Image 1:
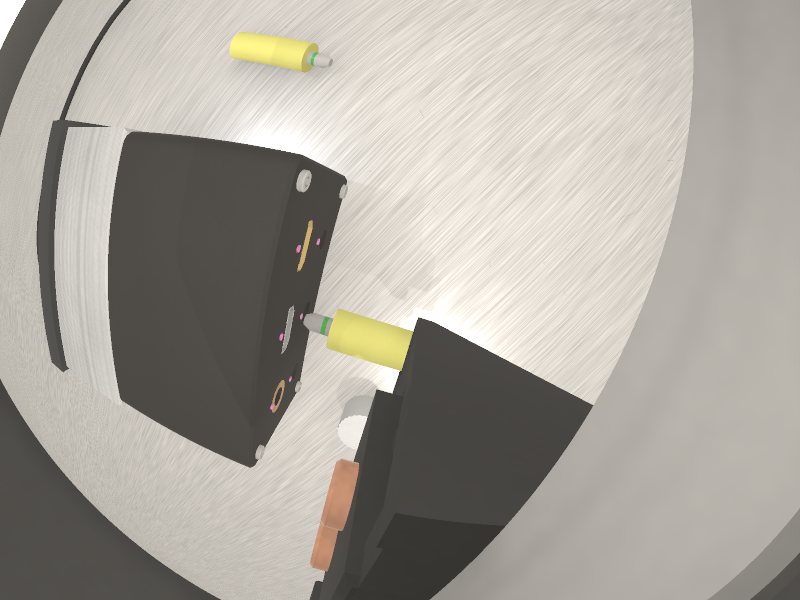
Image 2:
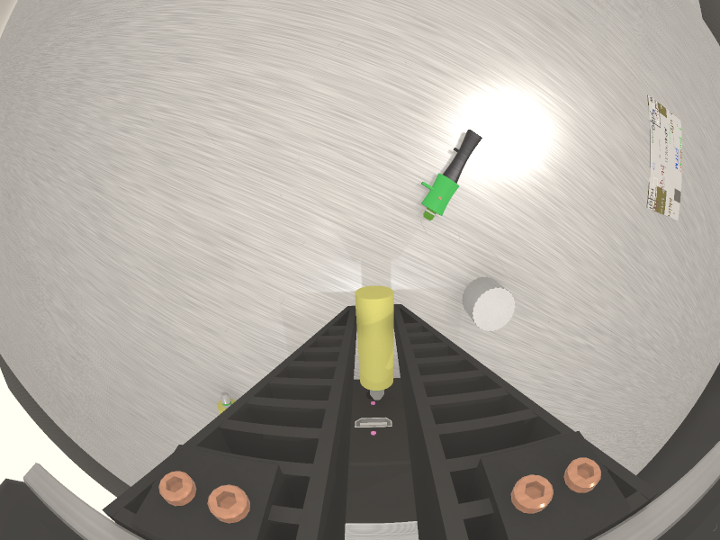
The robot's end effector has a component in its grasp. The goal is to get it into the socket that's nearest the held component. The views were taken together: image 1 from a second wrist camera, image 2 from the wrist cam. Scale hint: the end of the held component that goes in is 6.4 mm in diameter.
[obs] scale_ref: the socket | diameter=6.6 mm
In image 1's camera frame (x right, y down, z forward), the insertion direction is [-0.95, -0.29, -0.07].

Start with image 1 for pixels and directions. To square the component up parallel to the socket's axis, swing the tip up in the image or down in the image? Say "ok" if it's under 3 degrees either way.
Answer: ok

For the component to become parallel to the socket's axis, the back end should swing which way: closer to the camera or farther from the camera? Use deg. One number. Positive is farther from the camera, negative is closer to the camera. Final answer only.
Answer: 0

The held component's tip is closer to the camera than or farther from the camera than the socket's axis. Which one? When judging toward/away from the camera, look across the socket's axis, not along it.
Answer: Closer

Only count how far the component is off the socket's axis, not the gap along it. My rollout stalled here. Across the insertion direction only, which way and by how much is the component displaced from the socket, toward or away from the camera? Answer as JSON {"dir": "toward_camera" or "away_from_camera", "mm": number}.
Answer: {"dir": "toward_camera", "mm": 2}

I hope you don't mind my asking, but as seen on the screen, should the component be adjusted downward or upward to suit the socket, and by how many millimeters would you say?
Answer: Upward, 3 mm

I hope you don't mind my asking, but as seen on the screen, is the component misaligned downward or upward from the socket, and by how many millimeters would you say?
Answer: Downward, 3 mm
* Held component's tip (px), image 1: (305, 319)
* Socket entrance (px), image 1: (306, 310)
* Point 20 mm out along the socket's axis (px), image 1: (360, 327)
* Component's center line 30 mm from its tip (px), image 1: (387, 345)
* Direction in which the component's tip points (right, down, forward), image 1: [-0.95, -0.30, -0.07]
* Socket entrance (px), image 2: (373, 394)
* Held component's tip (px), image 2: (377, 397)
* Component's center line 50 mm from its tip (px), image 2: (374, 295)
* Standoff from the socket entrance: 1 mm
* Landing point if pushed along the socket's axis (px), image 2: (377, 399)
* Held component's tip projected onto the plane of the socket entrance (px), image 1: (302, 318)

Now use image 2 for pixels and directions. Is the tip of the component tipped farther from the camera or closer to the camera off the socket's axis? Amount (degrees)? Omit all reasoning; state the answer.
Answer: 0 degrees
